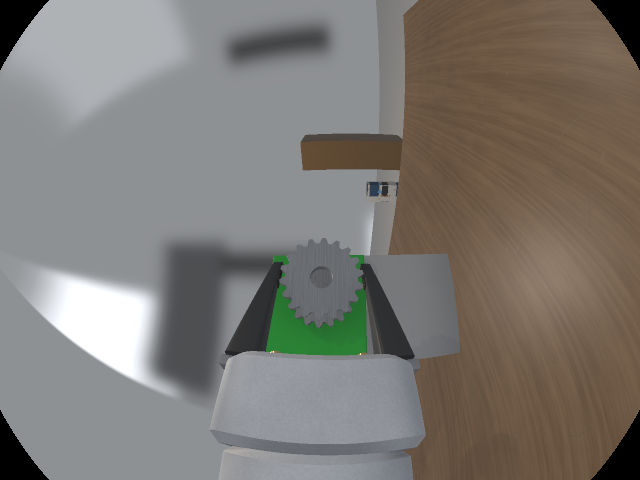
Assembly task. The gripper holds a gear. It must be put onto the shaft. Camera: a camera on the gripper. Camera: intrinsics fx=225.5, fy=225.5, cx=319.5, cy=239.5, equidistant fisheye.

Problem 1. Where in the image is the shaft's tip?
(320,288)
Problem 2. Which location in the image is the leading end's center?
(321,279)
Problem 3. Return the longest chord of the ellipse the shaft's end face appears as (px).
12 px
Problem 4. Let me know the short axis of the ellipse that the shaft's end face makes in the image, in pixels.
12 px
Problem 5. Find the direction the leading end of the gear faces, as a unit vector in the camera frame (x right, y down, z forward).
[0.00, 0.39, 0.92]
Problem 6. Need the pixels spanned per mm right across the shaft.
1.4
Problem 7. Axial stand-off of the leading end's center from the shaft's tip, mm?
Can't tell exactly from this far: about 3 to 20 mm. A closer look would help.
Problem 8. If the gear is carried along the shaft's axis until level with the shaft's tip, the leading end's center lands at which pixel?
(322,284)
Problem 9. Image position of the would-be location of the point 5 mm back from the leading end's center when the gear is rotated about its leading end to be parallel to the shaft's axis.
(321,277)
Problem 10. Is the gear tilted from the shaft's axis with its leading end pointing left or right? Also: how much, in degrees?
Left, 3°
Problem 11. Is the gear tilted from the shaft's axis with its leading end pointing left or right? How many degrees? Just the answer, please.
Left, 3°
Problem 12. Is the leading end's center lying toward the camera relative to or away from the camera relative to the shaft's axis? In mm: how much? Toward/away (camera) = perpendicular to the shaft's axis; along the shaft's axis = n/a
Away, 2.4 mm
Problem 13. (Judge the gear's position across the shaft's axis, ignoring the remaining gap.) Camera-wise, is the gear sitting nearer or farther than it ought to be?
farther
